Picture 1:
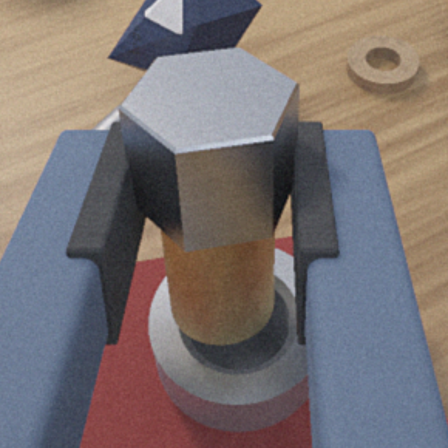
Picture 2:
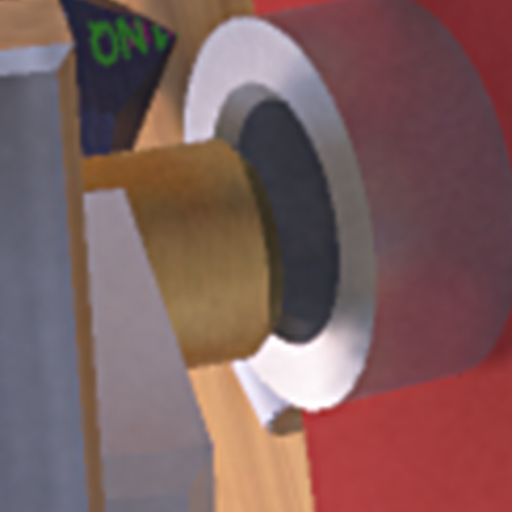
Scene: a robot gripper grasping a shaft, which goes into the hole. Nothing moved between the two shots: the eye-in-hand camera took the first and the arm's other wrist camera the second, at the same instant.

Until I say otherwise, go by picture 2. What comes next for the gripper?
Tilt the shaft's rear end 4° toward the bottom of the picture and 7° to the near side, pivoting on its tip. Move the shaft 2.4 mm toward the top of the picture and 2.6 mm to the near side. Then push it straight in.
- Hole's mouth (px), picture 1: (238, 316)
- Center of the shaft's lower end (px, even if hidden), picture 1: (222, 307)
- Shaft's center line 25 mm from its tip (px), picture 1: (217, 221)
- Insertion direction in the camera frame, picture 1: [0.00, 0.66, 0.75]
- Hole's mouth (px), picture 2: (271, 215)
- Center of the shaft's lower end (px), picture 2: (251, 246)
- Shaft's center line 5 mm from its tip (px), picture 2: (199, 254)
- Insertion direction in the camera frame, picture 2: [0.95, -0.21, 0.23]
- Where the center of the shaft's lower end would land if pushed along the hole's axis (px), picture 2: (264, 243)
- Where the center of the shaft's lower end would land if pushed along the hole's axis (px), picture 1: (223, 310)

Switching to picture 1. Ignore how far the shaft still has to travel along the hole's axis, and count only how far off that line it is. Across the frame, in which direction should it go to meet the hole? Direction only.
right

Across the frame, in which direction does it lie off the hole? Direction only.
left
